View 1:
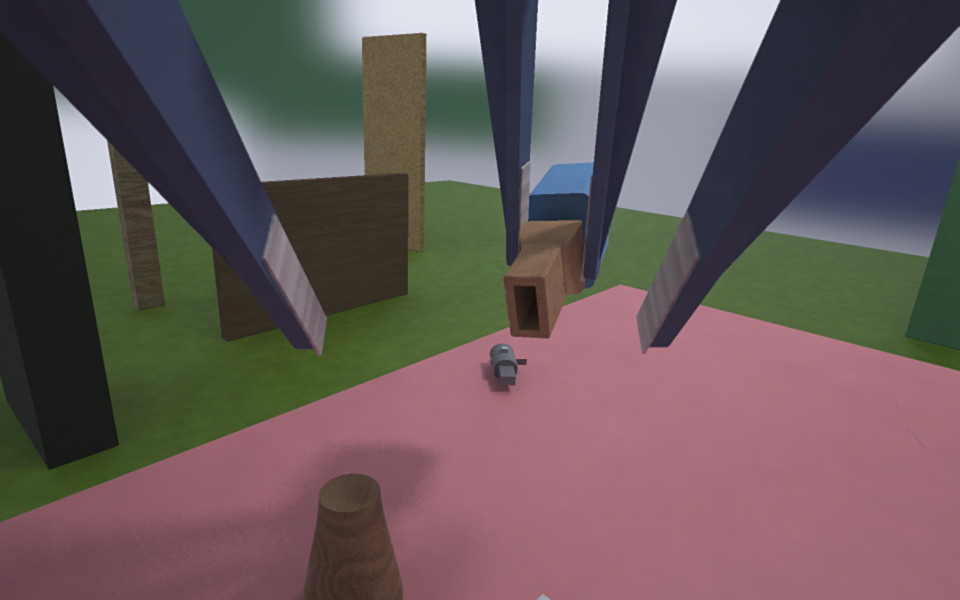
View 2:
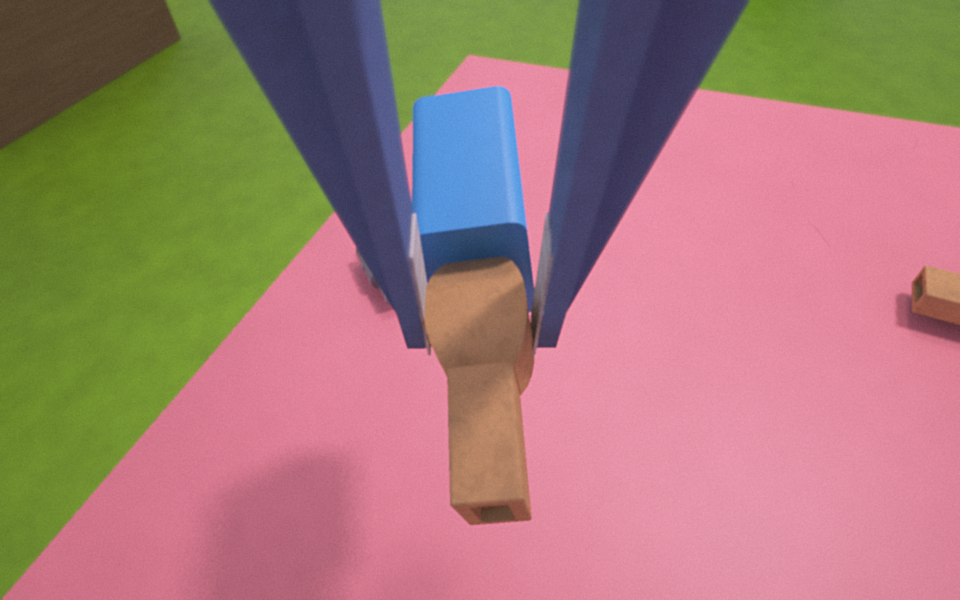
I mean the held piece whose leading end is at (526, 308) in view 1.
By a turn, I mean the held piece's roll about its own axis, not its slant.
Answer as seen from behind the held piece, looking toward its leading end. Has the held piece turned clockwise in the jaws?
Yes
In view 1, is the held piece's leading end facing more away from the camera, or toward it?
Toward
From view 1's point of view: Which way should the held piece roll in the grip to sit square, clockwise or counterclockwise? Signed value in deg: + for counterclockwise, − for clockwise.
-8
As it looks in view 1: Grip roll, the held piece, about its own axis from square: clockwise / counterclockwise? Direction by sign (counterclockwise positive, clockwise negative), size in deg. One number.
8
